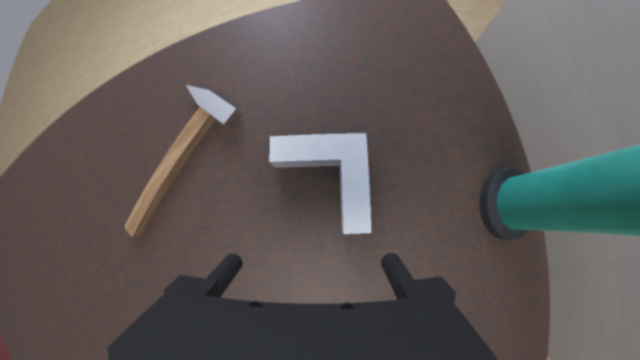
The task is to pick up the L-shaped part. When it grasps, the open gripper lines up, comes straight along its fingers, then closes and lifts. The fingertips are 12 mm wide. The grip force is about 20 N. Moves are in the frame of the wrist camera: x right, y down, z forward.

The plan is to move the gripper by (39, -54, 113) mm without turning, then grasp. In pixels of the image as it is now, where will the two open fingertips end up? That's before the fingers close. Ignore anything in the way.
(312, 176) and (392, 175)

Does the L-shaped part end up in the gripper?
Yes
